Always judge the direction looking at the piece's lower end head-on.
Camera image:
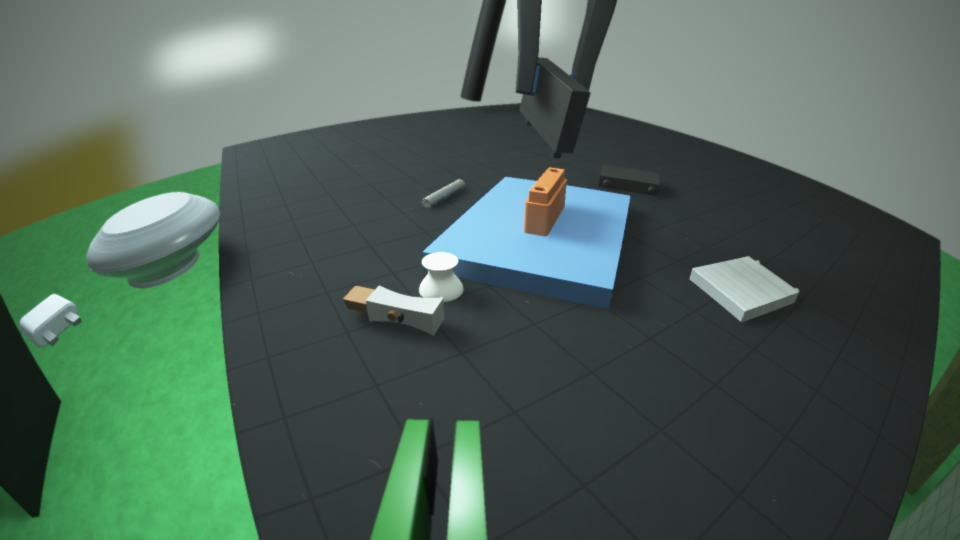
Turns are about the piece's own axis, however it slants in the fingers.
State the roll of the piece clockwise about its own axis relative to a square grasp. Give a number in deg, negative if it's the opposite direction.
22
